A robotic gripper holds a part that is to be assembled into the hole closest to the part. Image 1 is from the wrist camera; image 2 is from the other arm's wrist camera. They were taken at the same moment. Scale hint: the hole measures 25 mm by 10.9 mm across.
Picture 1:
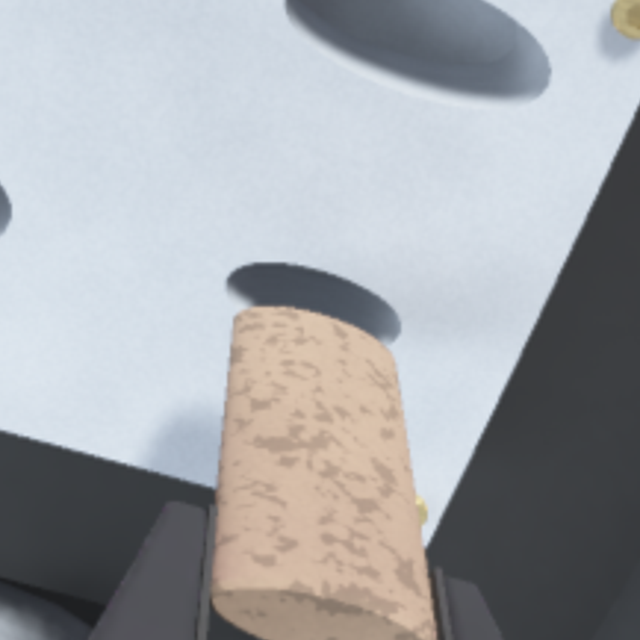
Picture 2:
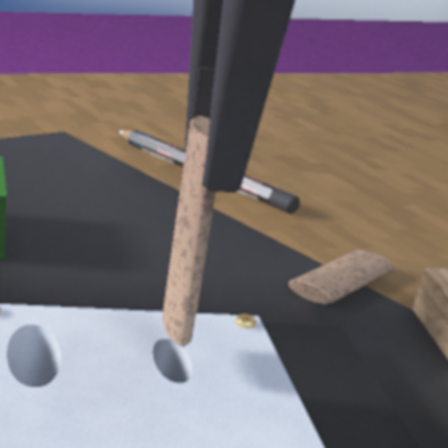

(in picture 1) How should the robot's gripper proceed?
It's lined up and straight, so push it straight in.
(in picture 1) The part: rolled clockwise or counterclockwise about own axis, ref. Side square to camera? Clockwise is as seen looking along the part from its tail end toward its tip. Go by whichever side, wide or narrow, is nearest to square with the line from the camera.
clockwise
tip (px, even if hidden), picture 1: (315, 340)
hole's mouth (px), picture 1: (314, 306)
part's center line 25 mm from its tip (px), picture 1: (318, 439)
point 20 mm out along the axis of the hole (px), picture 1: (316, 375)
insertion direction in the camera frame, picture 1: [-0.01, -0.61, 0.79]
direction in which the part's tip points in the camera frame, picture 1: [-0.01, -0.61, 0.79]
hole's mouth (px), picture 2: (172, 359)
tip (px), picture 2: (177, 328)
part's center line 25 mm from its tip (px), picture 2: (189, 246)
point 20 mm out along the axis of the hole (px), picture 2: (181, 297)
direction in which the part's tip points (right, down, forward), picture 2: [-0.08, 0.88, 0.46]
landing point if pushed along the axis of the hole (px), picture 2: (172, 359)
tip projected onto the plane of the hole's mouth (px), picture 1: (314, 306)
